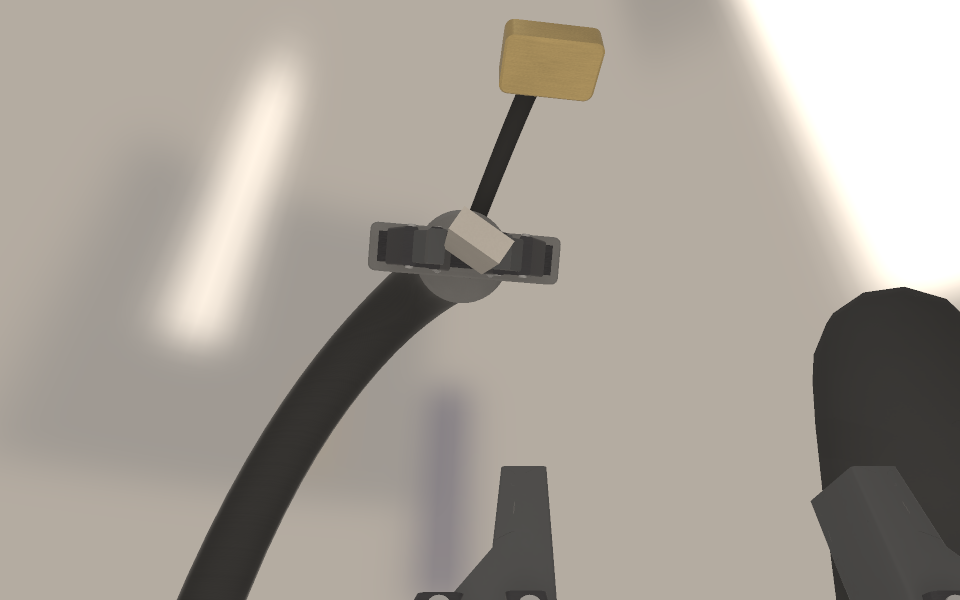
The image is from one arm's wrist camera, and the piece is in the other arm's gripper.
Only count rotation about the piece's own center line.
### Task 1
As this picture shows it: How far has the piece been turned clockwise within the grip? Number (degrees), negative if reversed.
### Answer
30

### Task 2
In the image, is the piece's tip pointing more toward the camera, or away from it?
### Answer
toward

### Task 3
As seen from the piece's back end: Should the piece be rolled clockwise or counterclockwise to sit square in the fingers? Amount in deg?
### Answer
clockwise, 30 degrees
